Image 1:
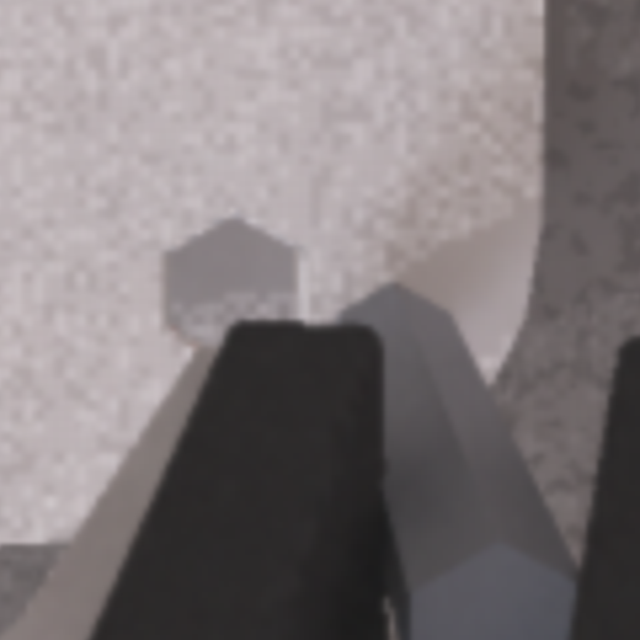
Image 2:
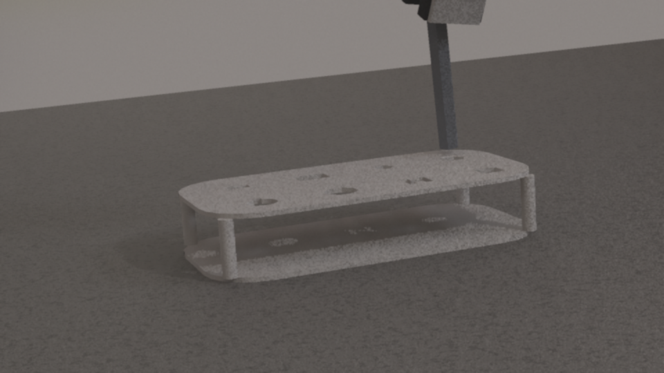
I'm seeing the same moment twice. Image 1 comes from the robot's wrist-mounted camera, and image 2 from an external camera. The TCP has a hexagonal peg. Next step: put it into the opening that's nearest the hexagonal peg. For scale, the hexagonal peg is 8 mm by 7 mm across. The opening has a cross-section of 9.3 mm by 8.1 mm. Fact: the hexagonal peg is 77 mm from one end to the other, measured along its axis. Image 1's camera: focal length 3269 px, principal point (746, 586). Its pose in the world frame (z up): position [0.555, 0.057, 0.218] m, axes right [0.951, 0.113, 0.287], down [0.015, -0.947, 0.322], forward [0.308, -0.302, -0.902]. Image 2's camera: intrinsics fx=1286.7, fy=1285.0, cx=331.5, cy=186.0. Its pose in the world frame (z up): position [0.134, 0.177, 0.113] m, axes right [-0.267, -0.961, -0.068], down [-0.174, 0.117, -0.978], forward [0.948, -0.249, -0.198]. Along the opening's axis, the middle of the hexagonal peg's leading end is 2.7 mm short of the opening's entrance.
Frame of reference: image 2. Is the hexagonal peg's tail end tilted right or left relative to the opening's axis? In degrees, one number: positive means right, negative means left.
-3
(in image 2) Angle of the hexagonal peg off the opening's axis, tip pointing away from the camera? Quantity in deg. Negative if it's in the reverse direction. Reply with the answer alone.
+10
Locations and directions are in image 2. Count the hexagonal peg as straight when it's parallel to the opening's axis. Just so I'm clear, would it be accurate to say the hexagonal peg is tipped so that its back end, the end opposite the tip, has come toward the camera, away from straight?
Yes
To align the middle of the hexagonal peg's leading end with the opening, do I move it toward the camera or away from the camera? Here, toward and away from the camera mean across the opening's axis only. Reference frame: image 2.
toward
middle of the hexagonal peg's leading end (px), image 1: (393, 345)
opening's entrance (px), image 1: (235, 290)
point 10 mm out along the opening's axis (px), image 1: (259, 331)
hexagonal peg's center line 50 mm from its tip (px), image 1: (450, 504)
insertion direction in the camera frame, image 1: [-0.29, -0.32, 0.90]
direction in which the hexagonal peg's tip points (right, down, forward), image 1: [-0.16, -0.22, 0.96]
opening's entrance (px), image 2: (452, 157)
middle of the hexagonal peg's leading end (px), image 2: (449, 146)
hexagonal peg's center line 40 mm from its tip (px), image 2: (439, 46)
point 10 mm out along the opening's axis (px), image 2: (451, 131)
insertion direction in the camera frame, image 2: [0.07, 0.98, 0.20]
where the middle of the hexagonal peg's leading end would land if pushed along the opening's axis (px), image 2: (449, 153)
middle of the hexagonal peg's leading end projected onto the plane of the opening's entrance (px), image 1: (385, 334)
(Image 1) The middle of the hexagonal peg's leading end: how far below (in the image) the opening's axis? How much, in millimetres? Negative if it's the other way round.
+3.5
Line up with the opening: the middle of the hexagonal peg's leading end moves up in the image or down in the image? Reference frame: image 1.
up
